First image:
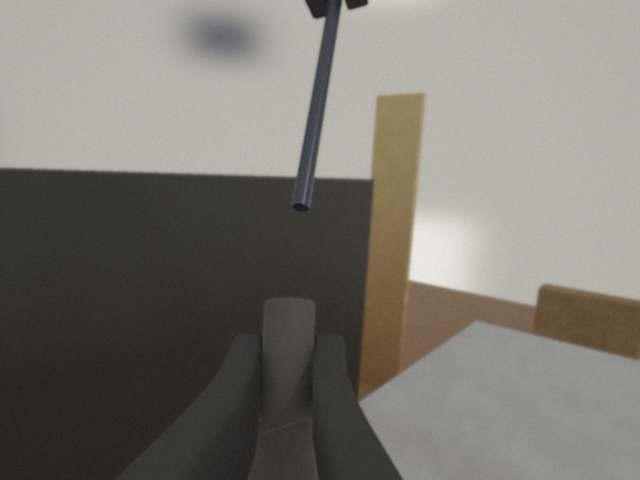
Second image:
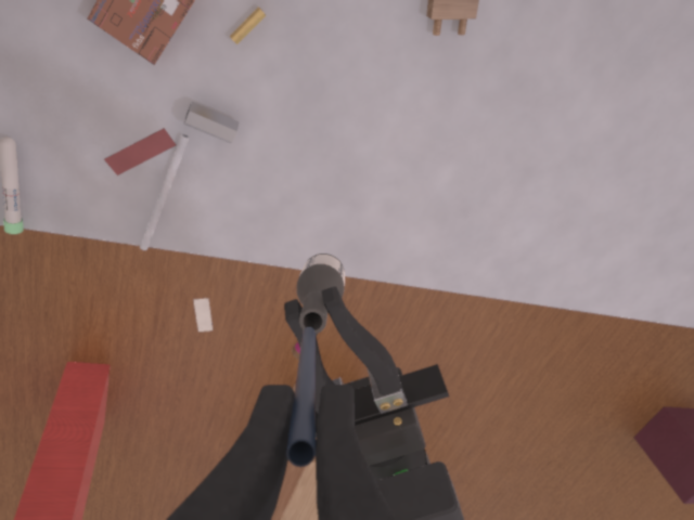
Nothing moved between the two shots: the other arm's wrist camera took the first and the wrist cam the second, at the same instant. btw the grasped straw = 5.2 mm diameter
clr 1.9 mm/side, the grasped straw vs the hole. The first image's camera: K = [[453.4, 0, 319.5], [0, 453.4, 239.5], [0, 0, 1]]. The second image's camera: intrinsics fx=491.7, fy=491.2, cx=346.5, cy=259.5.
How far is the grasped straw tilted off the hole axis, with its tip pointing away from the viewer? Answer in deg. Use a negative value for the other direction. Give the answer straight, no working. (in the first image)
-7

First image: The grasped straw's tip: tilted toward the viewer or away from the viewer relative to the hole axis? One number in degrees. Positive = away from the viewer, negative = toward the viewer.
-7

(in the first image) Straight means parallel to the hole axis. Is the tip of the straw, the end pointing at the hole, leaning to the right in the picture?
No

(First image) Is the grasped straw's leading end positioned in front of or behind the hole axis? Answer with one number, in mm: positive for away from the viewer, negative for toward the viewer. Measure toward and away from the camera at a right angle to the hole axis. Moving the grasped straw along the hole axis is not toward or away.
3.8

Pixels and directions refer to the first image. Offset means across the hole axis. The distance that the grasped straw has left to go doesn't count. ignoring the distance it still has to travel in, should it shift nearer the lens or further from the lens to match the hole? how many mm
nearer the lens, 3.8 mm
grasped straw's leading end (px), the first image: x=300, y=207
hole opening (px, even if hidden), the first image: x=289, y=302
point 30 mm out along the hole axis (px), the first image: x=292, y=194
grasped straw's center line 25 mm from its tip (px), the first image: x=312, y=136
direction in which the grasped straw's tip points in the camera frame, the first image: [-0.13, 0.90, -0.42]
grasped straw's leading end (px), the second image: x=308, y=333
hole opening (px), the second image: x=312, y=321
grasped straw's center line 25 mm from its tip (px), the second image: x=307, y=347
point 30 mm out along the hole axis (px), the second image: x=307, y=345
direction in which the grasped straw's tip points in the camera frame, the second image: [-0.06, -0.05, 1.00]
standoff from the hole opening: 27.6 mm
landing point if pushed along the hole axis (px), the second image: x=313, y=312
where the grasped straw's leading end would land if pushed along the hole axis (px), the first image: x=298, y=305

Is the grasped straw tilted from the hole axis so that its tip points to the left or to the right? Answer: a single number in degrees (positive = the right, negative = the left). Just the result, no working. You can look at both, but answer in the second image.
-2

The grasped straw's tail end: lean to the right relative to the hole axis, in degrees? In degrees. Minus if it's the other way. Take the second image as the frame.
2
